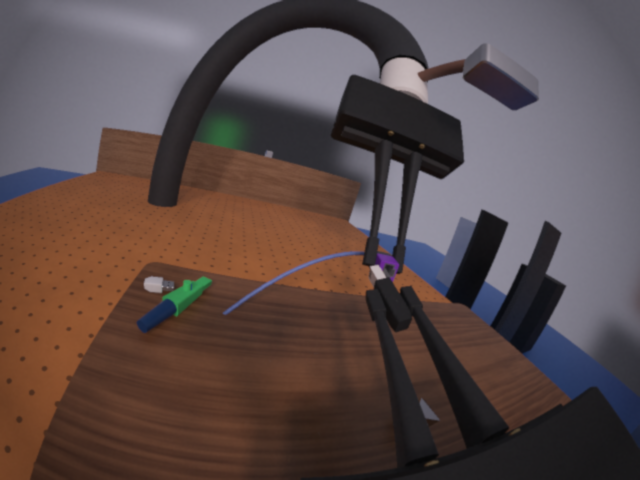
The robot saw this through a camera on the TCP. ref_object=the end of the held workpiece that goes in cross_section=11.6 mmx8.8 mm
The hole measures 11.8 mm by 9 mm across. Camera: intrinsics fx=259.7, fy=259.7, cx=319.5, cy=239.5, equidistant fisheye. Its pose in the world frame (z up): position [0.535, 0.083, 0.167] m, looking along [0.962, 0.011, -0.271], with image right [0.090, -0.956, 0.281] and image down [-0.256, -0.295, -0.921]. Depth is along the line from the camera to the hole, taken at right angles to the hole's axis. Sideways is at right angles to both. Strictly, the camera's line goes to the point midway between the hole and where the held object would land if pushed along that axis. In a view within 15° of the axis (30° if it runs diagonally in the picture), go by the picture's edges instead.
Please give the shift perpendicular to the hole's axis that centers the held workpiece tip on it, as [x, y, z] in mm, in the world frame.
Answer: [2.0, -12.5, 1.3]

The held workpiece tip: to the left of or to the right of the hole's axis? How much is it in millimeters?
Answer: Left, 9.1 mm

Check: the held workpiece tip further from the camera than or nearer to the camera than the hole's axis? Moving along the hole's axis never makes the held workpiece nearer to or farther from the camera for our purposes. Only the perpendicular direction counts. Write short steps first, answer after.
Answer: Tip at (373, 271), hole at (387, 271)
Gap along the axis ≈ 2.4 mm
Pushed straight in, it lands at (372, 269)
Its miss has a component of 9.9 px nearer to the camera
Scale that way ≈ 1.11 px/mm
Offset = 9.9 / 1.11 = 8.9 mm
So: Nearer

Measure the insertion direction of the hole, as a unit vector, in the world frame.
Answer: [0.99, 0.16, 0.02]

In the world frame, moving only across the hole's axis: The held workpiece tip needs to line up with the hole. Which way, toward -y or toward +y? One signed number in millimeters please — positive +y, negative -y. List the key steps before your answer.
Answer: Move to the right ≈ 9.1 mm, along [0.09, -0.63, 0.77]
Move further from the camera ≈ 8.9 mm, along [0.13, -0.76, -0.64]
y: 9.1 × -0.63 + 8.9 × -0.76 = -12.5 mm
So: -12.5

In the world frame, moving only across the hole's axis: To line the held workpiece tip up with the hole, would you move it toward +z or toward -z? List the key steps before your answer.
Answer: Move to the right ≈ 9.1 mm, along [0.09, -0.63, 0.77]
Move further from the camera ≈ 8.9 mm, along [0.13, -0.76, -0.64]
z: 9.1 × 0.77 + 8.9 × -0.64 = 1.3 mm
So: +z

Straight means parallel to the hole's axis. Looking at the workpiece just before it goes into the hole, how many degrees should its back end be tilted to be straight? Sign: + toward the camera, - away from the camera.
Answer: +21°

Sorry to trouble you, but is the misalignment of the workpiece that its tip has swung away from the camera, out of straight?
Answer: No

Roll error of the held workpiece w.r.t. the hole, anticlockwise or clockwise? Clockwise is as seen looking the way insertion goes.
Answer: Anticlockwise

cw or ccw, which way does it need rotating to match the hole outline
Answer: cw

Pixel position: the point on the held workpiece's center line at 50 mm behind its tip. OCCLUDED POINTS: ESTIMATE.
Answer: (402, 322)

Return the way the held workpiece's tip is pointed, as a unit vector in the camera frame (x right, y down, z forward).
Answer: [-0.24, -0.58, 0.78]

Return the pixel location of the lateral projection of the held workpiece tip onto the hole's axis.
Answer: (388, 273)

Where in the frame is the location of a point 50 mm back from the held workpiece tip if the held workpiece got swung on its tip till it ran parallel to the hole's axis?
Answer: (393, 306)

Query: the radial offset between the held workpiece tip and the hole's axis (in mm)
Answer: 12.7 mm
